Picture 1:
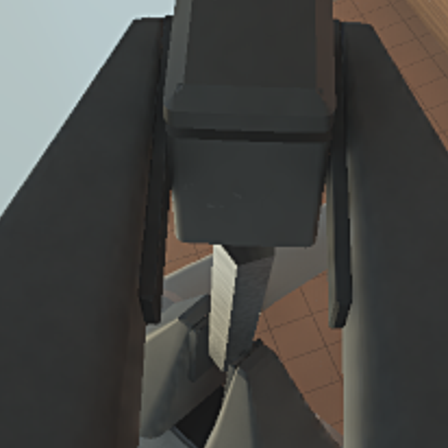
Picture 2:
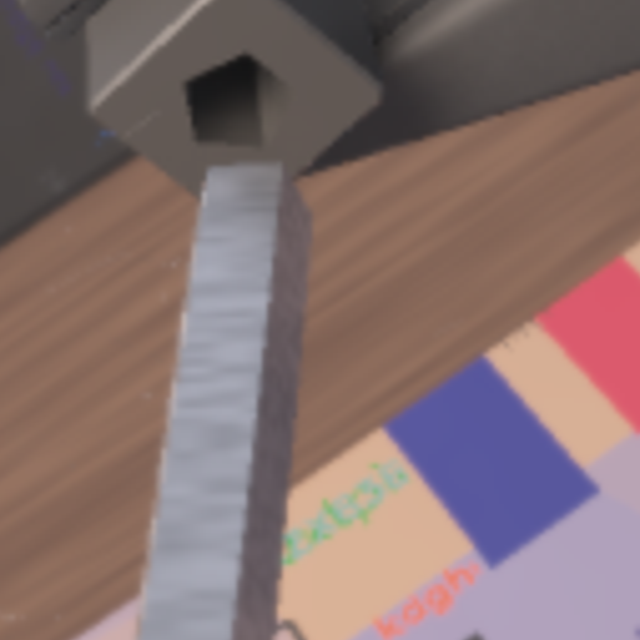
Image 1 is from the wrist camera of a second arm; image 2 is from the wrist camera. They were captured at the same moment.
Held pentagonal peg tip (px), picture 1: [247, 236]
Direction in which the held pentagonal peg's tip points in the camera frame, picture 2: [0.14, -0.66, 0.74]
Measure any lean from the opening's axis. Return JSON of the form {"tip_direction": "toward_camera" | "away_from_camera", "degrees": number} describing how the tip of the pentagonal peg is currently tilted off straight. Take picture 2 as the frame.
{"tip_direction": "toward_camera", "degrees": 5}
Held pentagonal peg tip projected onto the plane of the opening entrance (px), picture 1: [249, 187]
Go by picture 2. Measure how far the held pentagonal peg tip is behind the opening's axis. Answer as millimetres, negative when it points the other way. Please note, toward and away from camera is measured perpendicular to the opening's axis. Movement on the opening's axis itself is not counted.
0
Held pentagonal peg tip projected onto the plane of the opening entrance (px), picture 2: [238, 104]
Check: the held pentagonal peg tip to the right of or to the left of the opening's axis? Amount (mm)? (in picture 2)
0 mm
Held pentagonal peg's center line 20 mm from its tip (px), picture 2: [225, 423]
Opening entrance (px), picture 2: [237, 103]
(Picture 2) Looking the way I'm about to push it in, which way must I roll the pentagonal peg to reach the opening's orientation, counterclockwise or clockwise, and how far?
Counterclockwise, 20°.
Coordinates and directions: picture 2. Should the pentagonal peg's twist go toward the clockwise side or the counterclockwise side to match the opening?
counterclockwise
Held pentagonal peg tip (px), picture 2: [252, 204]
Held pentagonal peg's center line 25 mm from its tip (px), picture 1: [240, 286]
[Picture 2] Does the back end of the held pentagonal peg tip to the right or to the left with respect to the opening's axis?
Left
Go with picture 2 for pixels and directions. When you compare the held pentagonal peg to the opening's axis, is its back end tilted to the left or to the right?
Left
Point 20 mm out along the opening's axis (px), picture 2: [259, 272]
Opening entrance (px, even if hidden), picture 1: [248, 187]
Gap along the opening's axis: 12 mm
